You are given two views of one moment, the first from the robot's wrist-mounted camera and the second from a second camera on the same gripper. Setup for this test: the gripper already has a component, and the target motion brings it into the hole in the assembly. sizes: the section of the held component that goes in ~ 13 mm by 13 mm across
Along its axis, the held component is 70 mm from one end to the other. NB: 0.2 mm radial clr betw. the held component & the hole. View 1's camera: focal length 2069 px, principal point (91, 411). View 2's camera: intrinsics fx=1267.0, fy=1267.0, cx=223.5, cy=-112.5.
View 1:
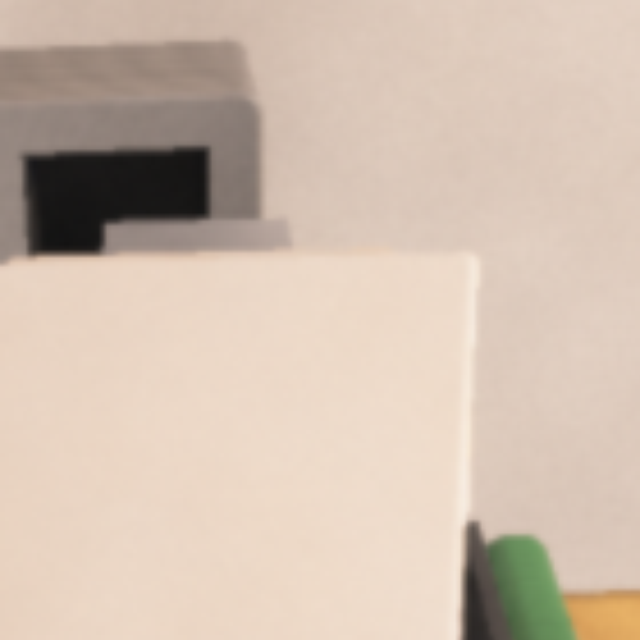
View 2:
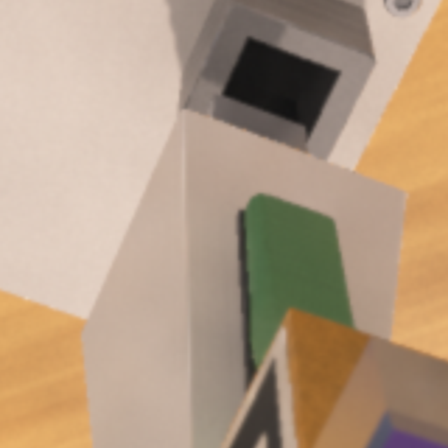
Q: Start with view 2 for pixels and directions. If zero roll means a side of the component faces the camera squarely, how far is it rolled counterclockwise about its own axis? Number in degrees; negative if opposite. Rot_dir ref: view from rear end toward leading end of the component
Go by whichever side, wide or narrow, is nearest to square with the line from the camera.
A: -22
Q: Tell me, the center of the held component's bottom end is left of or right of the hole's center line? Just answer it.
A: Left
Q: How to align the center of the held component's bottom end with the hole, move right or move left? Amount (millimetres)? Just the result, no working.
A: 5 mm right
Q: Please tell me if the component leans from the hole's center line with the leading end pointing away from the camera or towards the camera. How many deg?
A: 1° away
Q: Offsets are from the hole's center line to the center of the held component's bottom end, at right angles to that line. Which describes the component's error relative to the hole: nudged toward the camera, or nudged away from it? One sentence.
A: It's nudged away from the camera.
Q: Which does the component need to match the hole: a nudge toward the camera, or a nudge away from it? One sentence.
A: It needs a nudge toward the camera.
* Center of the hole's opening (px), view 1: (119, 238)
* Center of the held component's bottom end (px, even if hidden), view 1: (198, 301)
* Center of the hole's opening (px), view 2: (275, 95)
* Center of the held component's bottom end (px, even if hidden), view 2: (241, 148)
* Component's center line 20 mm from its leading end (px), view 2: (240, 232)
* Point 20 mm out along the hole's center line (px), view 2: (277, 175)
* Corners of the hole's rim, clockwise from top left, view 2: (248, 38), (338, 72), (300, 151), (212, 118)
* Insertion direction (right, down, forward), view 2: [0.02, -0.33, 0.94]
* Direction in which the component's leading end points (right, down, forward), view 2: [0.02, -0.31, 0.95]
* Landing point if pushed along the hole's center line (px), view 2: (241, 122)
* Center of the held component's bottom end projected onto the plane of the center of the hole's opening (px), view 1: (194, 268)
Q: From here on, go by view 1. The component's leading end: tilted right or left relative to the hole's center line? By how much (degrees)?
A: 1° right
